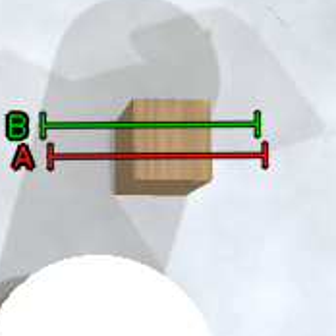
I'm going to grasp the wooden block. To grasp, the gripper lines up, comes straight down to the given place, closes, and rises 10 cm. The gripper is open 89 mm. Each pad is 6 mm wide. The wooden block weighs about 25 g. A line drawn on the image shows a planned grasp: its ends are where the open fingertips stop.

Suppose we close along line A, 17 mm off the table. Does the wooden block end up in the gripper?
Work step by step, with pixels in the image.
Open fingertips: (50, 156) and (264, 155)
Way in: clear.
The fingers overlap it by 26 mm from their tips.
Width at the pads: 29 mm
Once gripped, the pads press on it head-on.
Weight: about 25 g
Center of mass: (160, 149), 2 mm horizontally from the middle of where it's gripped
The pads can hold that.
Answer: Yes.
